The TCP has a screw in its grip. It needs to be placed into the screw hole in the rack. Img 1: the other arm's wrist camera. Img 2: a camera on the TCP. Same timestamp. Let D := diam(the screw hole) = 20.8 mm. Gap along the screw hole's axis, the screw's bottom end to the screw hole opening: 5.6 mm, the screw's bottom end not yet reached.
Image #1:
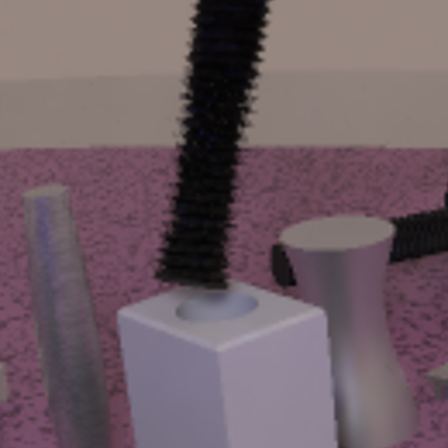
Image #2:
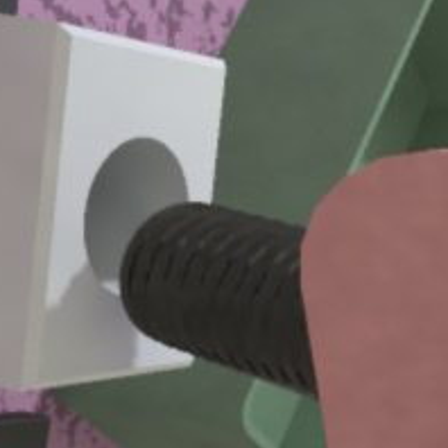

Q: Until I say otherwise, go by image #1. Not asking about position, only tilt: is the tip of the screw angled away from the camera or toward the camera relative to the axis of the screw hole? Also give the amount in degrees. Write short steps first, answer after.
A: If it were straight, the screw would be seen about 72° from end-on
It's seen about 85° from end-on
Its back end leans 85 - 72 = 13° away from the camera, so its tip points toward the camera
So: toward, 13°
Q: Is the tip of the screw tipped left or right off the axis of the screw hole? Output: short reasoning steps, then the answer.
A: Tip at (190, 283)
50 mm back along its center line: (220, 84)
If it were straight, that would be at (167, 87)
The difference has a component of 53.6 px right
At about 4.15 px/mm, that's 53.6 / 4.15 = 12.9 mm
Its back end leans asin(12.9 / 50) = 15° that way, so its tip points left
So: left
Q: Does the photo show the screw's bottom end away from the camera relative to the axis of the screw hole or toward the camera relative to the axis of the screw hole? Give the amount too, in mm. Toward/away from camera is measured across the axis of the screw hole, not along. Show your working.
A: Image #1: tip at (190, 283), screw hole at (216, 307)
Image #2: tip at (185, 273), screw hole at (139, 217)
Let g be the gap along the axis, d the offset away from image #1's camera, and s the offset to the right in image #1
s ≈ -5.7 mm
In image #1 it looks 6.6 mm out along the axis: 0.94 g + 0.33 d = 6.6
In image #2 it looks 6.2 mm across the axis (down is positive): 0.88 d - 0.48 s = 6.2
Solving: g = 5.6 mm, d = 3.9 mm
So: away, 3.9 mm
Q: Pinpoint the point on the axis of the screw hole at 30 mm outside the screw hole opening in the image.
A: (203, 191)
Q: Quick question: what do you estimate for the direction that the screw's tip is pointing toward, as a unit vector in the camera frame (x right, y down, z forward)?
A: [-0.15, 0.96, 0.24]
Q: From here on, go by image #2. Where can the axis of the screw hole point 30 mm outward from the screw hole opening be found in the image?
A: (354, 252)
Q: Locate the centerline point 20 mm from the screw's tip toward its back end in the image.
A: (288, 305)
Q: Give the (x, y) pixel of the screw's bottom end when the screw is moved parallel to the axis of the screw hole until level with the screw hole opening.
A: (146, 266)
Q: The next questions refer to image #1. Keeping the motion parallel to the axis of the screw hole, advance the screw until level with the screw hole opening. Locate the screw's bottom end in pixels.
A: (193, 304)
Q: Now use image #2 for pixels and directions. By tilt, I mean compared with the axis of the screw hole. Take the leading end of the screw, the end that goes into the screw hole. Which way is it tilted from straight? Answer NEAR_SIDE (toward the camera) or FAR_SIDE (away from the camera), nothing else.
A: FAR_SIDE
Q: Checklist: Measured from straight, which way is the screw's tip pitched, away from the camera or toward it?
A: The tip is pitched 20° away from the camera.
